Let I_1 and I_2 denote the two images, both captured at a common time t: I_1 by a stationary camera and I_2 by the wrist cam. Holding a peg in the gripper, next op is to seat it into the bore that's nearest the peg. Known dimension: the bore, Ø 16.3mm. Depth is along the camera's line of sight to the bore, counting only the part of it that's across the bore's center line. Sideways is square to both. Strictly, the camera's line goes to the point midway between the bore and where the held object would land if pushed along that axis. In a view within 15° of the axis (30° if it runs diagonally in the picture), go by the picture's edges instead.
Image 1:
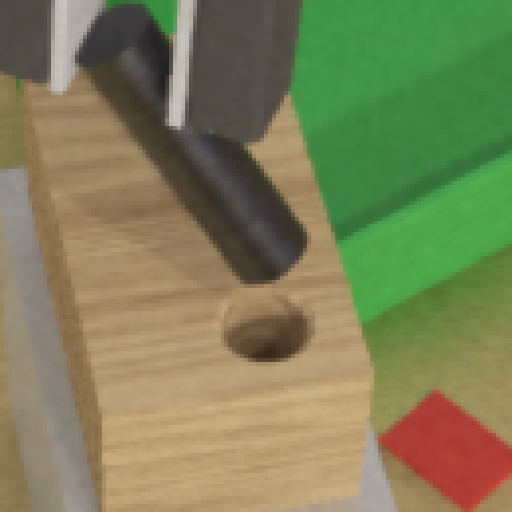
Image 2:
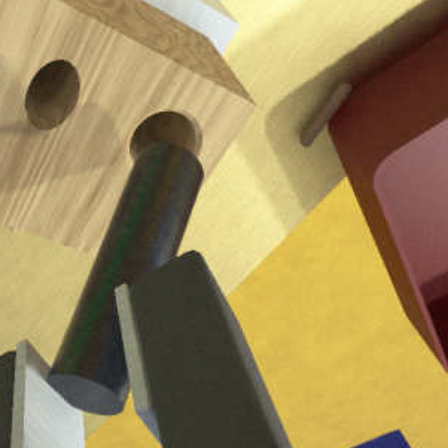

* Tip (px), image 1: [271, 253]
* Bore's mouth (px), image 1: [265, 323]
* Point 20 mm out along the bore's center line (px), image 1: [269, 257]
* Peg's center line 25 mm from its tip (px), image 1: [203, 161]
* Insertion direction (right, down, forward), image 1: [-0.04, 0.58, 0.81]
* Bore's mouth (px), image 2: [163, 147]
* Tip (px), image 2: [168, 170]
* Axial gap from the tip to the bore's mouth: 16 mm
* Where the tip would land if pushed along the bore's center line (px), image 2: [153, 135]
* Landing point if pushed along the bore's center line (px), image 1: [268, 306]
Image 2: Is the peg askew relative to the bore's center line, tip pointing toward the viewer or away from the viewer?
Toward
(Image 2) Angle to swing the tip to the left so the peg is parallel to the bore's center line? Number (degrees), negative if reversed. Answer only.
32
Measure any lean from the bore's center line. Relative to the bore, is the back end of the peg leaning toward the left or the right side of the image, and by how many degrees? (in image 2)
Toward the left side, 32 degrees
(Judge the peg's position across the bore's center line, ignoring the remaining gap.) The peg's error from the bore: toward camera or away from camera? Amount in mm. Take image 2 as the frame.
Toward camera, 4 mm.
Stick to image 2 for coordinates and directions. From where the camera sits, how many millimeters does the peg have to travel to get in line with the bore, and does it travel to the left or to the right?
1 mm, to the right
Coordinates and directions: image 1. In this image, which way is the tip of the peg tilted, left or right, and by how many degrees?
Right, 31 degrees
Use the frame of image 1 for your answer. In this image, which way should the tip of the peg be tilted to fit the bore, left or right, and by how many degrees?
Left, 31 degrees
